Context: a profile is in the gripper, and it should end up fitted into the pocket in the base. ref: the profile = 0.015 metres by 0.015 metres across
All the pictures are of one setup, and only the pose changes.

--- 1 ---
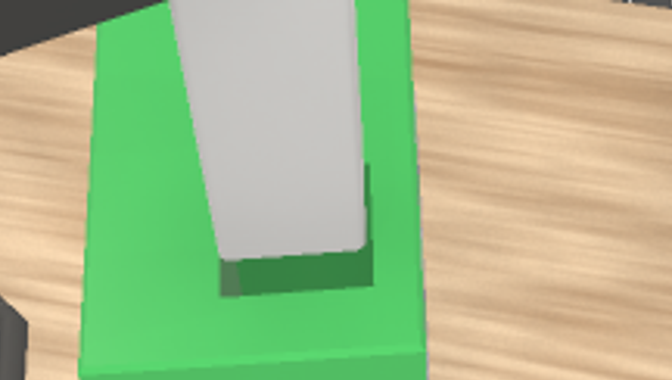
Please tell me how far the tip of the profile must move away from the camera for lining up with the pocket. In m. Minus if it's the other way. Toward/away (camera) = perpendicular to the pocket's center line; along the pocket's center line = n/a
0.000
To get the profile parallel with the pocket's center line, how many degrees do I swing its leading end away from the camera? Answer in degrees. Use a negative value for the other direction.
0
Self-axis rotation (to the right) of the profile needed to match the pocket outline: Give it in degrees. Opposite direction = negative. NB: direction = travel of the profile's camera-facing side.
0
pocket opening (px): [295, 229]
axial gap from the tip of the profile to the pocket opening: 0.005 m

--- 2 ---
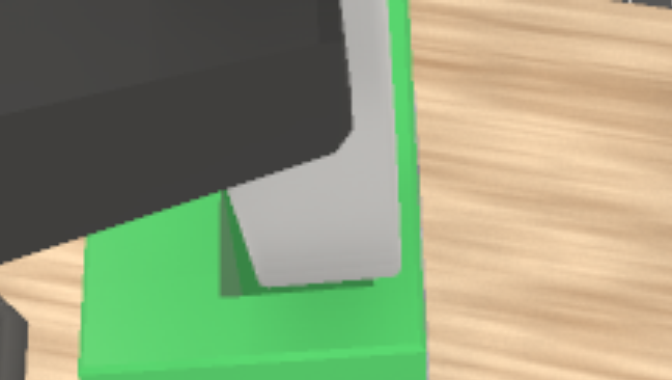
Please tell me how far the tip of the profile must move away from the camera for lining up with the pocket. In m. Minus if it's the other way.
0.000
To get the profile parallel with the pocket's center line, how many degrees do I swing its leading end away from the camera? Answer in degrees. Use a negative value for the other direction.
-18
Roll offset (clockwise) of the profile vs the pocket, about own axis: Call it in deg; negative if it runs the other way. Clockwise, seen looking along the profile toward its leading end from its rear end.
0
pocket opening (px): [295, 229]
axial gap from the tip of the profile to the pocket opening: 0.003 m

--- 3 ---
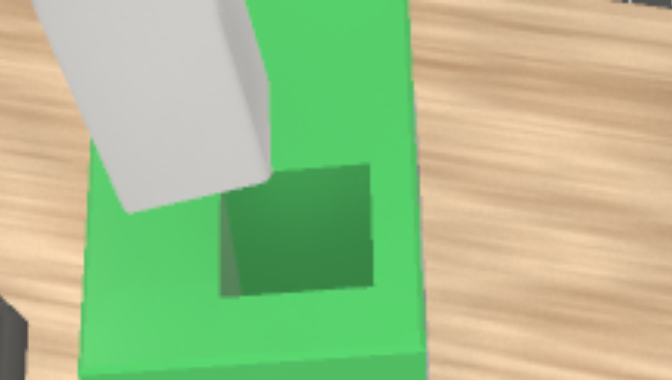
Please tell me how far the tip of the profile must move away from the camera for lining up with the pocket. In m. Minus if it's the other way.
-0.001
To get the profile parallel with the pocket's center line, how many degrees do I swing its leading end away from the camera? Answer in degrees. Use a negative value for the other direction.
+6
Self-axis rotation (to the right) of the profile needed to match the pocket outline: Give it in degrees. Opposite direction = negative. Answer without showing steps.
-2
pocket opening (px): [295, 229]
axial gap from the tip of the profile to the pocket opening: 0.013 m

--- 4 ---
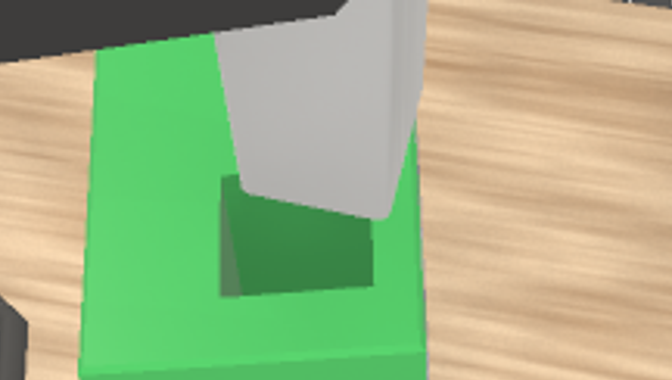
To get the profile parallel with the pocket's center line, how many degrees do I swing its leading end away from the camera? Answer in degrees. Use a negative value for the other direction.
-15
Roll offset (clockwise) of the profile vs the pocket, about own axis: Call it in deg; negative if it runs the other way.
+16
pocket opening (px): [295, 229]
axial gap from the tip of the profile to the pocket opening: 0.013 m

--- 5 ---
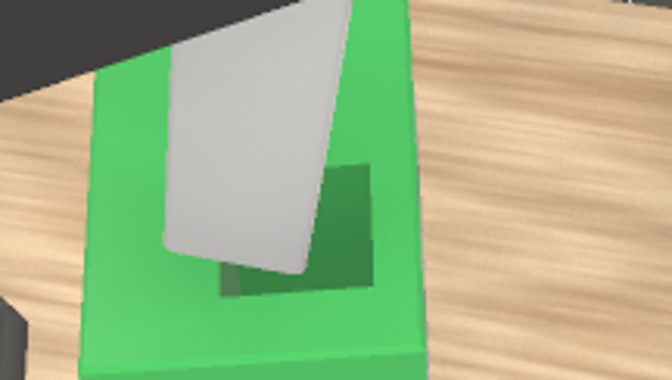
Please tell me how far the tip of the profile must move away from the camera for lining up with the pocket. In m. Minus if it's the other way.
-0.002
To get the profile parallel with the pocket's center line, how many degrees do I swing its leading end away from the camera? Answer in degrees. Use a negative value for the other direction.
0
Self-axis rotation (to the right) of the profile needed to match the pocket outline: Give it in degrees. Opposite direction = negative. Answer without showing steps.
+9
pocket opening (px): [295, 229]
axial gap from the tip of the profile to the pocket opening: 0.002 m

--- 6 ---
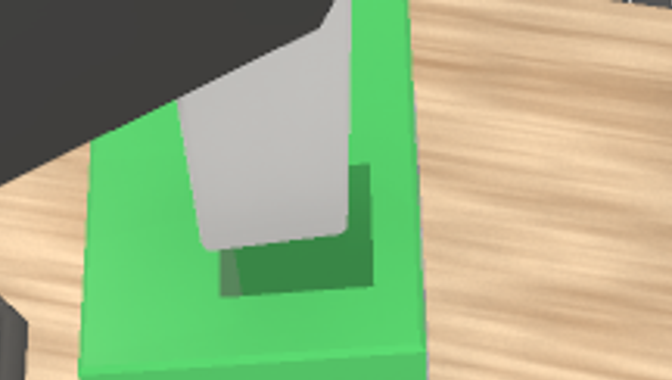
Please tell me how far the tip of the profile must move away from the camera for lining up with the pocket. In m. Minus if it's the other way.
-0.002
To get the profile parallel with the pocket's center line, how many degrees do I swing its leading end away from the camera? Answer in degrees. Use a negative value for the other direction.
-12
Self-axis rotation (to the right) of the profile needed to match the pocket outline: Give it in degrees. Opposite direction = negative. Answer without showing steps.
-5
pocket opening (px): [295, 229]
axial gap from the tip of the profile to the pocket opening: 0.007 m

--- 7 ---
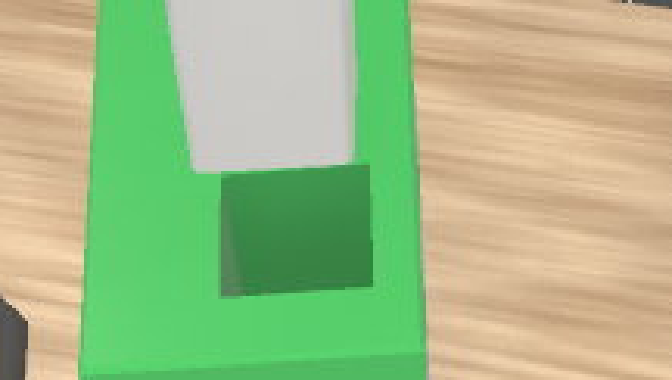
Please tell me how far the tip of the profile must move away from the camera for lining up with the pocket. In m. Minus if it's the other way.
+0.002
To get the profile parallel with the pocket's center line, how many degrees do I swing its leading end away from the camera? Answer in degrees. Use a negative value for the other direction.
+10
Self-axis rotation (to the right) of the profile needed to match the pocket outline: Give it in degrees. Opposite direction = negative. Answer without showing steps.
+2
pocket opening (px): [295, 229]
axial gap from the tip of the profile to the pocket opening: 0.018 m

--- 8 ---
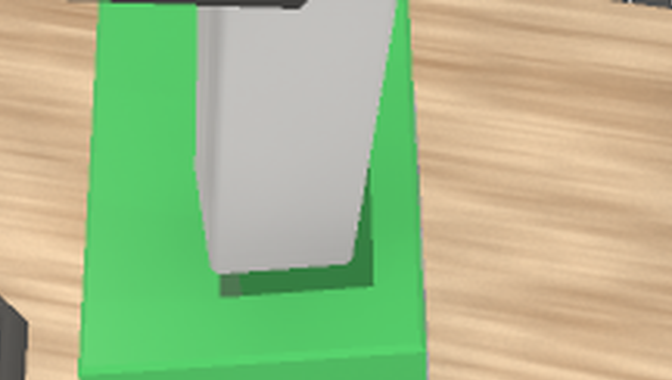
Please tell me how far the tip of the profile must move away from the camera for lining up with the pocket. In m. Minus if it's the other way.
-0.002
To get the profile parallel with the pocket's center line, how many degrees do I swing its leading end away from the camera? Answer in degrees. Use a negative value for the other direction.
-1
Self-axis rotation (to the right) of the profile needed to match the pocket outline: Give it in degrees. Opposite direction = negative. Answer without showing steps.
-8
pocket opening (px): [295, 229]
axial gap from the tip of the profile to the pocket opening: 0.002 m
